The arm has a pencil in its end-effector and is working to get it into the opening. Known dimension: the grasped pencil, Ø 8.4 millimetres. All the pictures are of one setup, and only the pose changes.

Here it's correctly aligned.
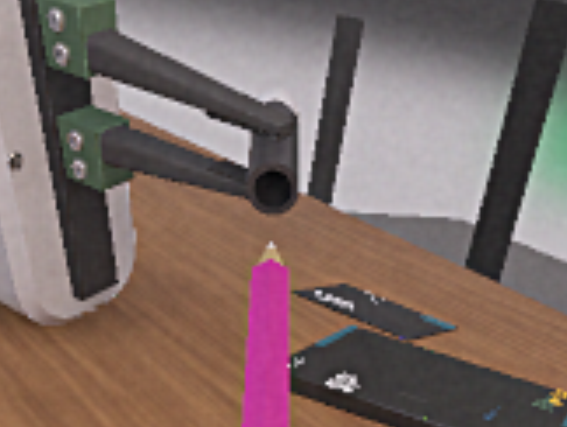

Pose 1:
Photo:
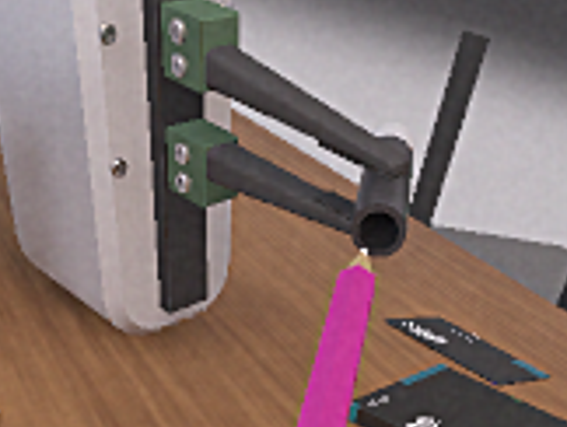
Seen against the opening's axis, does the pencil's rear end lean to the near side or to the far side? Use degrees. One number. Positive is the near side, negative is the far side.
0
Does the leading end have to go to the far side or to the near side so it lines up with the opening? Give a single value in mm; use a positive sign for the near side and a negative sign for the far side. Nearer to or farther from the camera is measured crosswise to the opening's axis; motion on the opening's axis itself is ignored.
-0.9
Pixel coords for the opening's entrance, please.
[378, 231]
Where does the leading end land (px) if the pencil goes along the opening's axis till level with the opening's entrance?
[368, 225]

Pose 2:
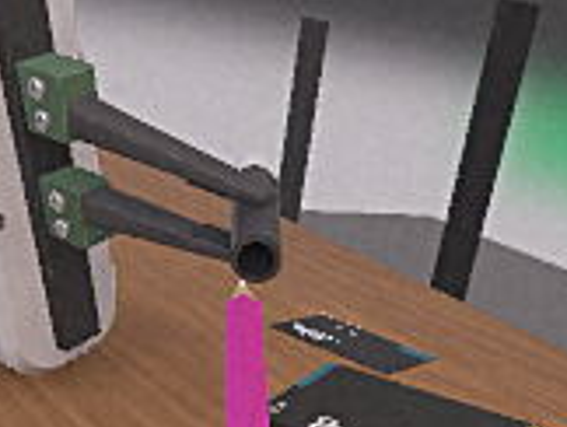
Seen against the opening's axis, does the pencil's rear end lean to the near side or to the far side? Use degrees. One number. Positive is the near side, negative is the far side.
5
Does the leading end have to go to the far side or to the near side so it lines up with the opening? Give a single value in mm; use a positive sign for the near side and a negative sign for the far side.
-5.2
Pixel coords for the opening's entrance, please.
[256, 259]
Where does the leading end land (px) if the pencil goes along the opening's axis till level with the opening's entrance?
[242, 238]

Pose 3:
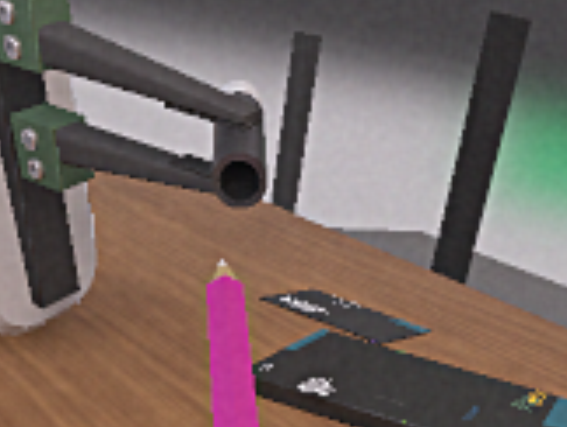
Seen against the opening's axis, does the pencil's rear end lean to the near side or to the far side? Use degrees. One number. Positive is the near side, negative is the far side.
1
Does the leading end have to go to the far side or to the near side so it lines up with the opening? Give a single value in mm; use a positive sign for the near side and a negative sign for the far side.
9.9
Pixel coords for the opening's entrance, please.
[239, 181]
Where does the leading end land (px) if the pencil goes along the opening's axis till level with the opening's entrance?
[223, 223]

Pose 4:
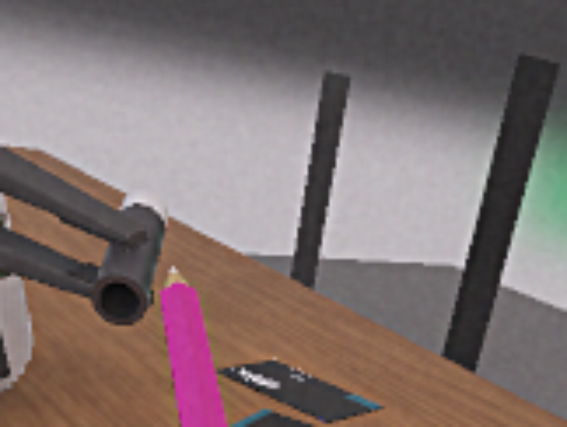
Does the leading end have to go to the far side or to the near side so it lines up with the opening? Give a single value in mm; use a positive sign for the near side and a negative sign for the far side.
-13.3
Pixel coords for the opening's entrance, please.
[119, 301]
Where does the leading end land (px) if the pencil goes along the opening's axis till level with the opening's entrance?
[174, 260]

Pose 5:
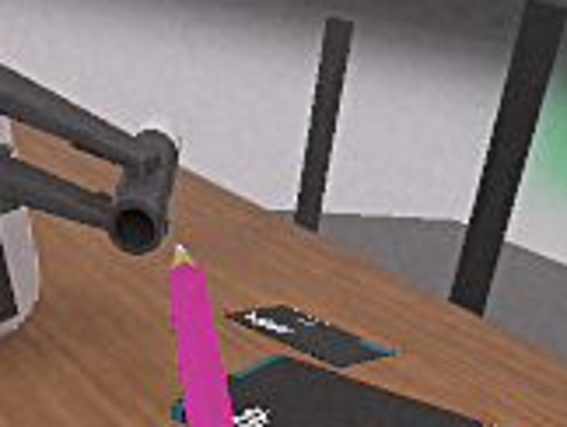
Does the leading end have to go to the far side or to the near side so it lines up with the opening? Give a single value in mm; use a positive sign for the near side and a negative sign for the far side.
-3.5
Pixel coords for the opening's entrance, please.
[134, 228]
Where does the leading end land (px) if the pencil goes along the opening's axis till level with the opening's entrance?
[183, 227]

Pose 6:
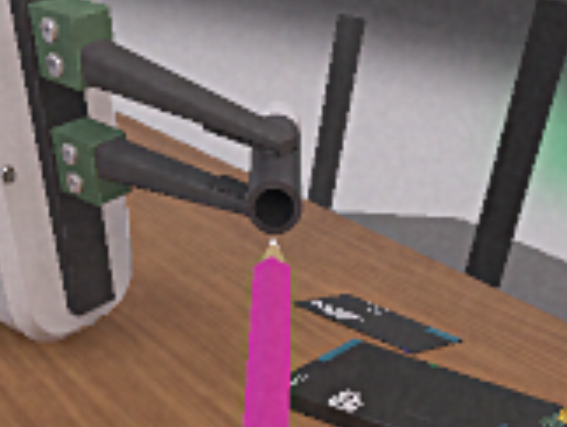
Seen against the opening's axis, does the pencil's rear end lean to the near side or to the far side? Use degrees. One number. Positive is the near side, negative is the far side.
0
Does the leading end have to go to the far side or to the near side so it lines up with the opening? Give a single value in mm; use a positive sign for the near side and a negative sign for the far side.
0.1
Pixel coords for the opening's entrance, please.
[274, 208]
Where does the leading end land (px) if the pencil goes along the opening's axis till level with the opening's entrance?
[274, 208]

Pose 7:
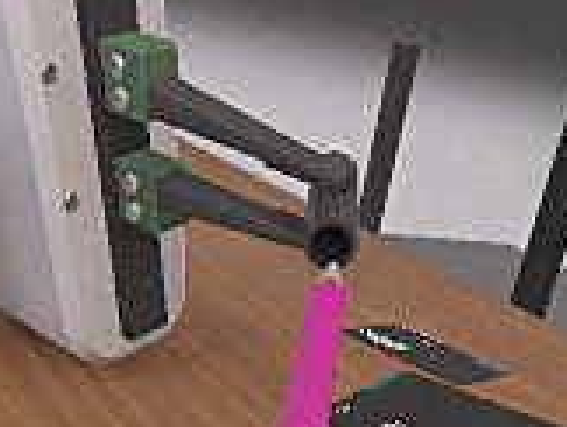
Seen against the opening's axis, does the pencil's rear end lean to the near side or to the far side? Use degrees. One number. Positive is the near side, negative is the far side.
1
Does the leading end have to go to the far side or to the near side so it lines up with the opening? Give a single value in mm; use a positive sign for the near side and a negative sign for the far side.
-2.0
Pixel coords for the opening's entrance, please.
[330, 244]
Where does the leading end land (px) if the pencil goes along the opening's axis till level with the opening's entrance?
[335, 236]
